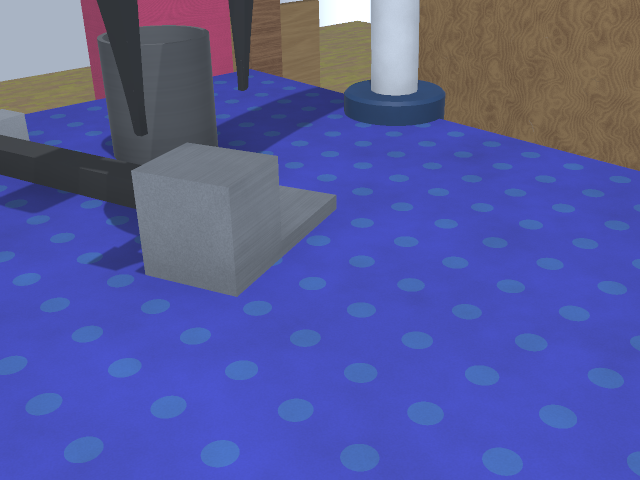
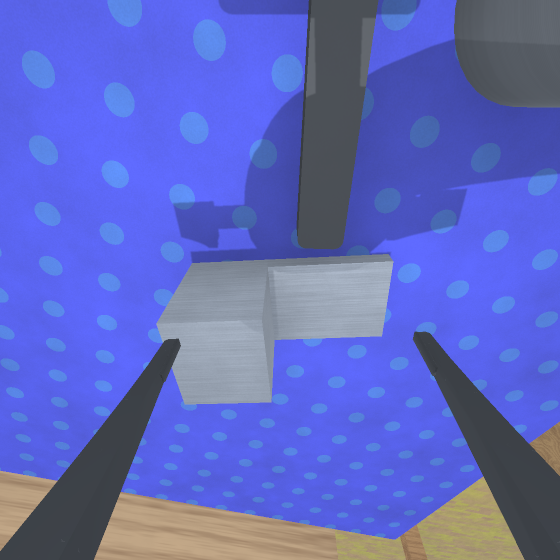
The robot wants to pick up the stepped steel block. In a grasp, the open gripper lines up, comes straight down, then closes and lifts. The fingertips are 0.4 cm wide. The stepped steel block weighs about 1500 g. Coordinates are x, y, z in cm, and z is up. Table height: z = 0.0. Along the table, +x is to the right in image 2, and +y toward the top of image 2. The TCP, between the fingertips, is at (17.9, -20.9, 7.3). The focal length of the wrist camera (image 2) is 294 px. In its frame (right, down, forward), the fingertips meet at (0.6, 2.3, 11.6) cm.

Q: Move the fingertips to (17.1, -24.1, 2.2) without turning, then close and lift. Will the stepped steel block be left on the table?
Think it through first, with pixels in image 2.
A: Open fingertips: (202, 323) and (355, 318)
Their height above the table: 2.2 cm
Way in: a finger hits the stepped steel block at (182, 367).
Answer: Yes

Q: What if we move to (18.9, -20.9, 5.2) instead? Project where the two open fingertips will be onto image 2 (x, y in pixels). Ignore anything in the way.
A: (215, 311) and (418, 304)

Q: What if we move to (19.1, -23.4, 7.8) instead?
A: (214, 393) and (432, 389)
